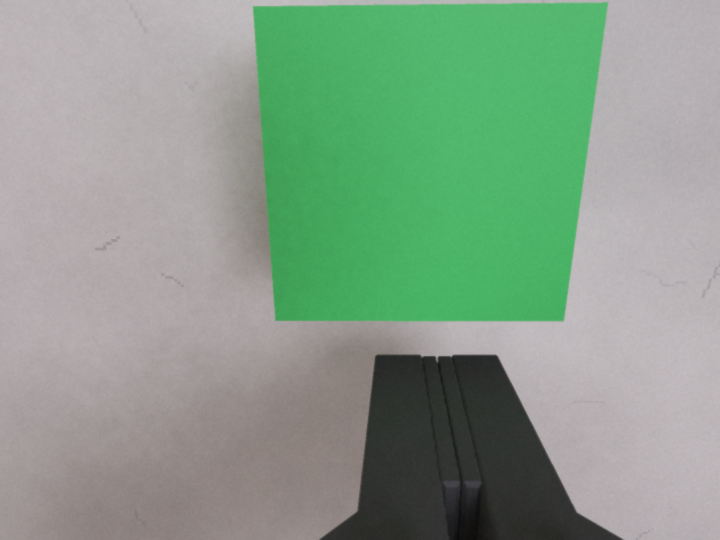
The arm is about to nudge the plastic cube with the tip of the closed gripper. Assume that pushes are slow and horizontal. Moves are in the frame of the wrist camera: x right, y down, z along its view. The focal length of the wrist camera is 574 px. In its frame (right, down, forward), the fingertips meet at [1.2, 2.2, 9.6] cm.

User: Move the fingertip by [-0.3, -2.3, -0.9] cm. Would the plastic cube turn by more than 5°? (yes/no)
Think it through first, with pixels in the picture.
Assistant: The push goes from [434, 403] to [425, 267].
In the picture, it goes mostly up.
The center of mass is at [413, 150]. Projected to the push's height, it's at [420, 170].
The push's line passes through the center of mass.
Pushing up, through the center of mass, slides it with almost no turn.
Answer: no

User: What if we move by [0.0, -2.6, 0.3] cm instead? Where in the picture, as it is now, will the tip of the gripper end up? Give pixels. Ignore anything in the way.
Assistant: [432, 245]

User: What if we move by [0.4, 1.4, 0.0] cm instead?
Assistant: [455, 486]
